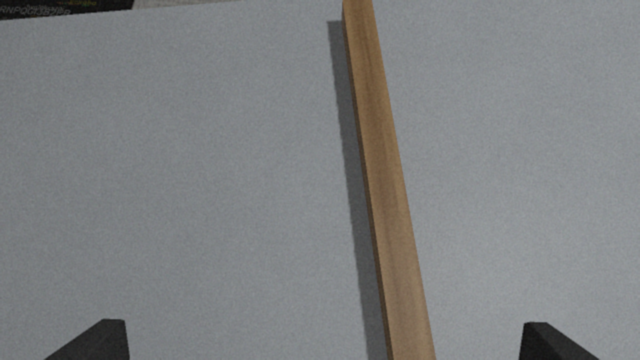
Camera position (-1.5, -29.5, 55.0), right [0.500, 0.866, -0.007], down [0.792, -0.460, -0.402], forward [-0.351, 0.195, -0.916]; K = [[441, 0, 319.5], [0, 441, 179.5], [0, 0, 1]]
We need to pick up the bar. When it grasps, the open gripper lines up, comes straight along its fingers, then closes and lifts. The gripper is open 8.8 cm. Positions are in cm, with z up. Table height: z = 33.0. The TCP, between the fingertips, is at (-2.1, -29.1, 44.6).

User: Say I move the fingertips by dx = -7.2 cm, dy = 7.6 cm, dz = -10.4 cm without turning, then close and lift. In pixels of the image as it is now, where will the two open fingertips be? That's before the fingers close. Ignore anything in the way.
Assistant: (295, 153) and (461, 154)

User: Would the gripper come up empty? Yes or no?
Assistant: No

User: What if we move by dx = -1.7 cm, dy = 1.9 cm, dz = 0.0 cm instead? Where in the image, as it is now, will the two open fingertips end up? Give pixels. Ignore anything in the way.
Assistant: (177, 237) and (536, 239)

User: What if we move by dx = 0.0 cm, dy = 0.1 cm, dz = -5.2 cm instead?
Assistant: (193, 348) and (458, 351)

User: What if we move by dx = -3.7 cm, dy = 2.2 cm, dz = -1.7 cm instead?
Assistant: (179, 192) and (473, 193)
